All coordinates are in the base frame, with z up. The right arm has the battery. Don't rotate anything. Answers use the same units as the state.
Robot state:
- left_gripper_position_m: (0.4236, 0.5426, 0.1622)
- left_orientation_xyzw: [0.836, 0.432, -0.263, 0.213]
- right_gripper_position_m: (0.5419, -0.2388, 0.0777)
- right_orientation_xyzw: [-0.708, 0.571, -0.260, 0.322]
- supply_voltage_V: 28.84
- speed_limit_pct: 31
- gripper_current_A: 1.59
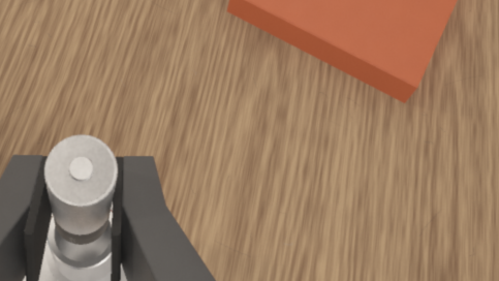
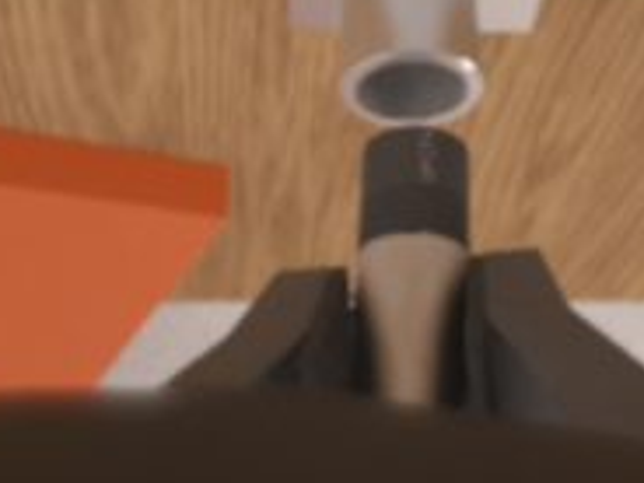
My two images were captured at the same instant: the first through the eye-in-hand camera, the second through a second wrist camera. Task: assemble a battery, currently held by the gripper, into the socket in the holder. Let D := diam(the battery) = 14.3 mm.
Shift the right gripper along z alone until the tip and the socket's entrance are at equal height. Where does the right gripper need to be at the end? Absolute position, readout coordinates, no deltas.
(0.5419, -0.2388, 0.0693)
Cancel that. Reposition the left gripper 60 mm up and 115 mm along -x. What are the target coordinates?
(0.3086, 0.5426, 0.2222)
